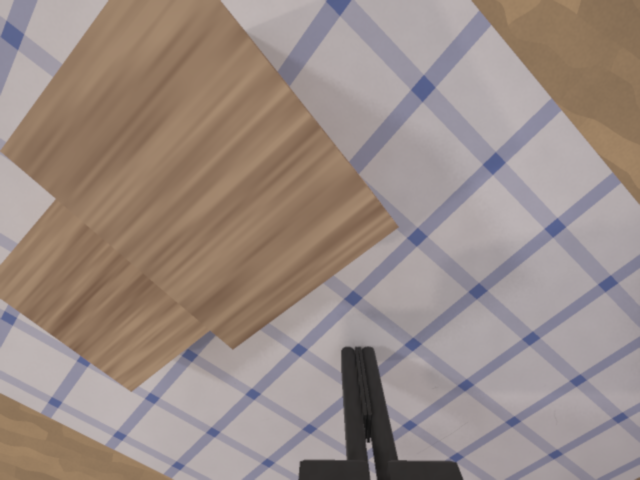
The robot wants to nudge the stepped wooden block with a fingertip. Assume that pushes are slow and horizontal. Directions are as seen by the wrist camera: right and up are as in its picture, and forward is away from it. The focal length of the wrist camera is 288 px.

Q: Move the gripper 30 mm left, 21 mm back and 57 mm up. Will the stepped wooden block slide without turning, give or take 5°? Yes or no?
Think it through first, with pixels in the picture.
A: The push goes from [357, 358] to [266, 196].
In the picture, it goes mostly up.
The center of mass is at [193, 219]. Projected to the push's height, it's at [210, 208].
The push's line passes right of the center of mass.
Pushing up, right of the center of mass, turns it counterclockwise.
Answer: No
